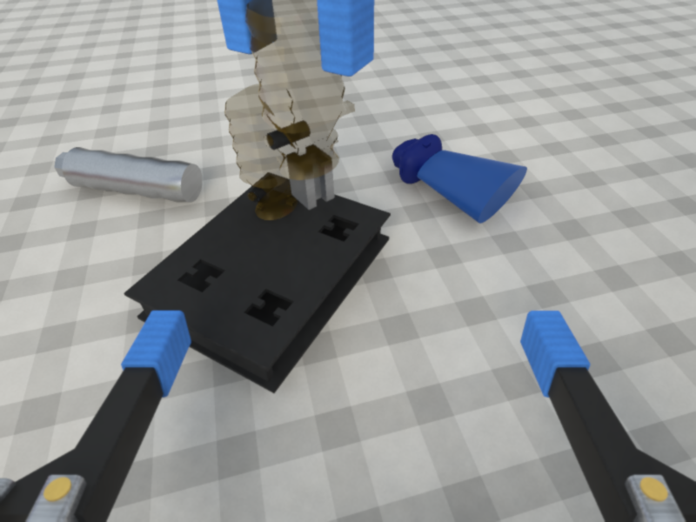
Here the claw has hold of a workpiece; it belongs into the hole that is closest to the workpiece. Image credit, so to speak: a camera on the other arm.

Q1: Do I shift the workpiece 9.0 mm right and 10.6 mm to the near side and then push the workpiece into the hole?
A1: Not yet. That move goes the wrong way. Twist the workpiece 23° counterclockwise, as seen from its rear end. Move the workpiece 9.0 mm right and 10.6 mm to the far side. Then guide it straight in.
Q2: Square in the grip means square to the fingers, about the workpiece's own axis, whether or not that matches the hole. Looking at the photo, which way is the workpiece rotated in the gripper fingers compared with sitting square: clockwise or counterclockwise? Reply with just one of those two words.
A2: clockwise
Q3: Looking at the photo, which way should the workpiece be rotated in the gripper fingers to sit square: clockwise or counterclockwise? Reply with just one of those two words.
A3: counterclockwise
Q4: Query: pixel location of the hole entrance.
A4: [338, 227]
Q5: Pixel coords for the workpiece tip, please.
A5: [313, 197]
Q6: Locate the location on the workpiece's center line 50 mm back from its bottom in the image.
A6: [298, 57]
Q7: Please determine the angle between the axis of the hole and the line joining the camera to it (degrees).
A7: 49°
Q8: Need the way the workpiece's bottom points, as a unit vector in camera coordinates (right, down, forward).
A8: [0.02, 0.71, 0.71]
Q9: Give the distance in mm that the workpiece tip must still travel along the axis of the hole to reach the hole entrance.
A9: 25.1 mm
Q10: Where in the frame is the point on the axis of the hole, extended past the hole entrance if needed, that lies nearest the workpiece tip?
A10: [335, 178]
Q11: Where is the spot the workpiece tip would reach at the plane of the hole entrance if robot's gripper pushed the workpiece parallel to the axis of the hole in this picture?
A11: [318, 246]
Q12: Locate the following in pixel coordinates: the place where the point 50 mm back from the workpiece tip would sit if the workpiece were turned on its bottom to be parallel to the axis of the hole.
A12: [298, 57]
